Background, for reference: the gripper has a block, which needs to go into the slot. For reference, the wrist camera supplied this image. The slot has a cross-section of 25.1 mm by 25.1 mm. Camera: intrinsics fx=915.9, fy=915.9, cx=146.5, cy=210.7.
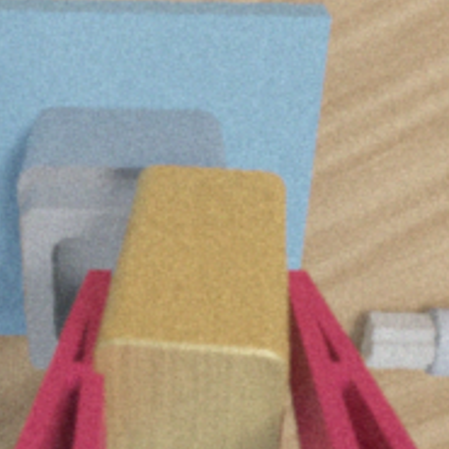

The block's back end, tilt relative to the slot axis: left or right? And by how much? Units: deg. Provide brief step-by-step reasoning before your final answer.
Tip at (209, 228)
30 mm back along its center line: (196, 345)
If it were straight, that would be at (222, 340)
The difference has a component of 26.3 px left
At about 7.2 px/mm, that's 26.3 / 7.2 = 3.7 mm
Its back end leans asin(3.7 / 30) = 7° that way, so its tip points right
Final answer: Left, 7°
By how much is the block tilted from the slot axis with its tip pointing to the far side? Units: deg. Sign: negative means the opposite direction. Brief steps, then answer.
Tip at (209, 228)
30 mm back along its center line: (196, 345)
If it were straight, that would be at (222, 340)
The difference has a component of 5.3 px to the far side
At about 5.7 px/mm, that's 5.3 / 5.7 = 0.9 mm
Its back end leans asin(0.9 / 30) = 2° that way, so its tip points to the near side
Final answer: -2
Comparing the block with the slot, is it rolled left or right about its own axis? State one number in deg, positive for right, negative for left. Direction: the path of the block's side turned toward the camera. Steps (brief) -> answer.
Across its tip, its midline runs from (141, 224) to (279, 233)
Matched to the slot, that would run from (141, 223) to (279, 234)
So it's rolled about 1° left
Final answer: -1
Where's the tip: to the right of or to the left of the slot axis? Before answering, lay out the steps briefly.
Tip at (209, 228), slot at (122, 296)
Gap along the axis ≈ 4.8 mm
Pushed straight in, it lands at (208, 214)
Its miss has a component of 88.2 px right
Scale that way ≈ 5.68 px/mm
Offset = 88.2 / 5.68 = 15.5 mm
Final answer: Right
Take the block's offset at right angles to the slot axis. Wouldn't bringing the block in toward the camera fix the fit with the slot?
No
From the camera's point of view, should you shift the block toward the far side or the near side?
The far side
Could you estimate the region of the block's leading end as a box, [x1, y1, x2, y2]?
[141, 164, 284, 288]
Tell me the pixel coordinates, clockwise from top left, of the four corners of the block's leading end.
(141, 164), (284, 172), (274, 288), (142, 279)
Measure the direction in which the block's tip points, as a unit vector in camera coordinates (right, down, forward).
[0.12, -0.53, 0.84]
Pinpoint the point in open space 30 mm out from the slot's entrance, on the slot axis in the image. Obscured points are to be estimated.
(117, 410)
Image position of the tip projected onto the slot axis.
(121, 312)
